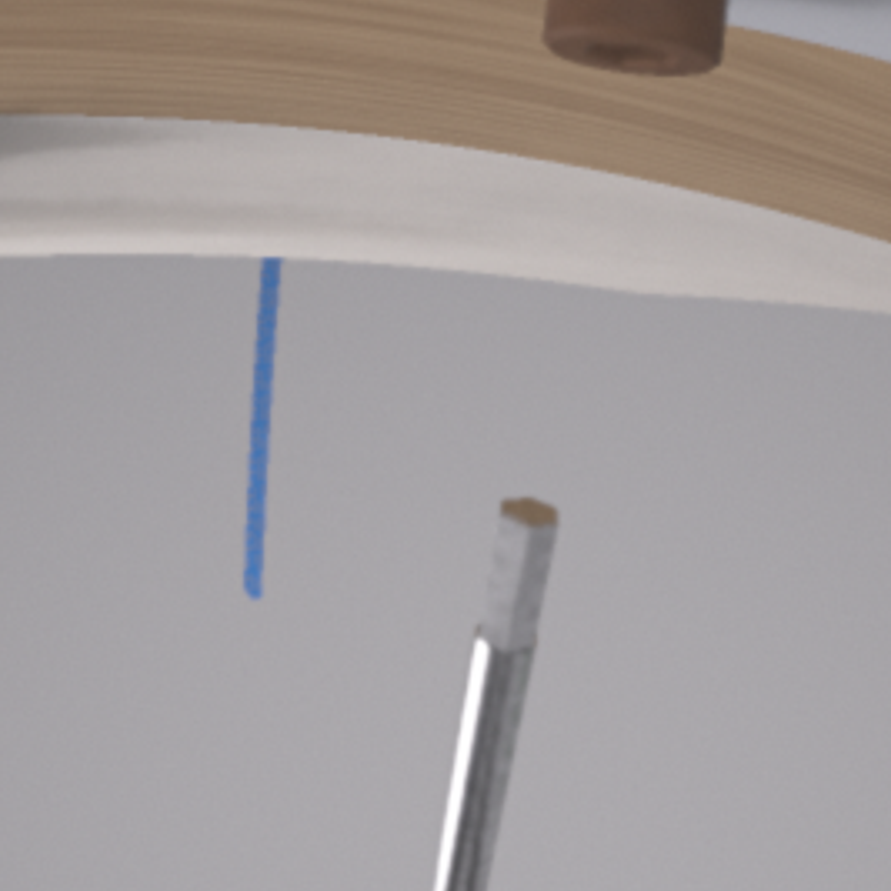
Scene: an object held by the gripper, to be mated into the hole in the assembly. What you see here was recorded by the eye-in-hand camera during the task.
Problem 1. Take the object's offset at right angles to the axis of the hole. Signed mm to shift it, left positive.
-3.0 mm
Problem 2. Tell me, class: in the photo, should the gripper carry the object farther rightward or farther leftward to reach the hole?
It should carry it farther rightward.
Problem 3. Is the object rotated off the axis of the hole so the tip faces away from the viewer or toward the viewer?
toward
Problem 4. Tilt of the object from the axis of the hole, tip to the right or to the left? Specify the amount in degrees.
right, 4.2°
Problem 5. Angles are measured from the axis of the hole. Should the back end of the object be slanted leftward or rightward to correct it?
It should be slanted rightward.
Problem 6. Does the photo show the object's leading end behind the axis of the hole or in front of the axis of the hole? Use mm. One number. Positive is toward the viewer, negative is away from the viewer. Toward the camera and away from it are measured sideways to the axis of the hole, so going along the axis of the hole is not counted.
-6.5
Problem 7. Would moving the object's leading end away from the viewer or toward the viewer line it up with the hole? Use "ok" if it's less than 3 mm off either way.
toward
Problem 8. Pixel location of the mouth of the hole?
(631, 56)
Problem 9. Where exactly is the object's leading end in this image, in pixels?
(530, 509)
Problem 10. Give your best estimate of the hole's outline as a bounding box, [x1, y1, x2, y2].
[589, 45, 673, 66]
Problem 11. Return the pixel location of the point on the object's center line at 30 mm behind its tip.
(468, 843)
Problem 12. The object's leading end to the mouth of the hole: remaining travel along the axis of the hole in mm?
29.3 mm
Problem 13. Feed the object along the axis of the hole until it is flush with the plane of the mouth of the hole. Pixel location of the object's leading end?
(579, 73)
